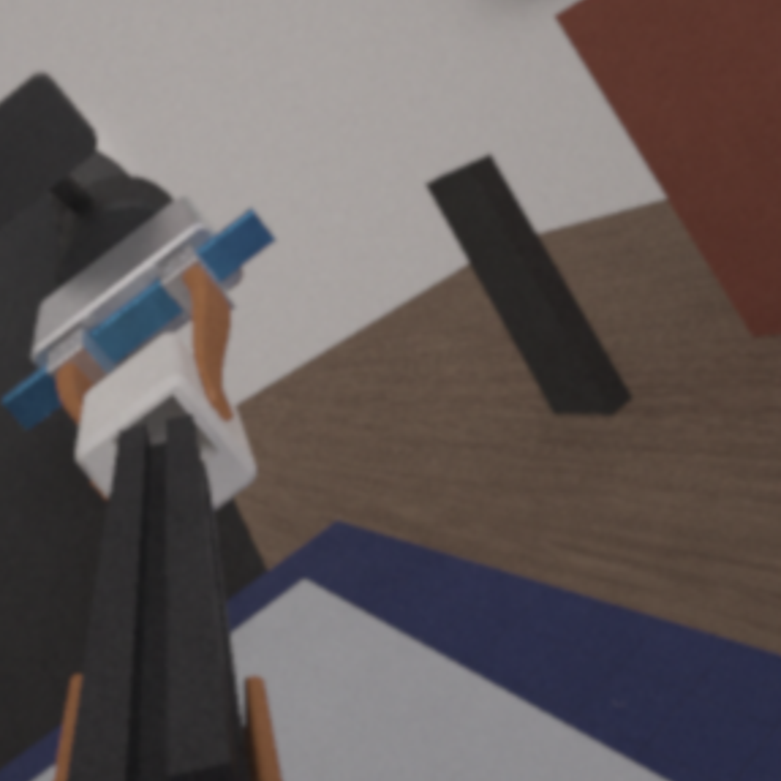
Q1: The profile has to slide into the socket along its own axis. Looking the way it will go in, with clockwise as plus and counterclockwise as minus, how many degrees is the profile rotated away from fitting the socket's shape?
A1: +24°
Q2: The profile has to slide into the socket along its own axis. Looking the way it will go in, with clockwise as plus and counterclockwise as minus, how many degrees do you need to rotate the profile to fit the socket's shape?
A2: -24°
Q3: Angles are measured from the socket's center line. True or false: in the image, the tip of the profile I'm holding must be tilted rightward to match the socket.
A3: False
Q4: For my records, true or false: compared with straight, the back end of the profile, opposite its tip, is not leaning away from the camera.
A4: True
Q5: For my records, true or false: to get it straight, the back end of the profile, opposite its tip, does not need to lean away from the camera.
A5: False
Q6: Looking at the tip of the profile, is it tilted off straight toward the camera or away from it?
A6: Away
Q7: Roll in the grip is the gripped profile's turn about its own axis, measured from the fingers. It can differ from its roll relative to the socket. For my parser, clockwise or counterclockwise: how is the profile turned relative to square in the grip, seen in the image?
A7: counterclockwise
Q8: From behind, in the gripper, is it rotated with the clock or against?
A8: against
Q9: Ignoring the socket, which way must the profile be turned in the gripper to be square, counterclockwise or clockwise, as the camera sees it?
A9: It must be turned clockwise in the gripper.
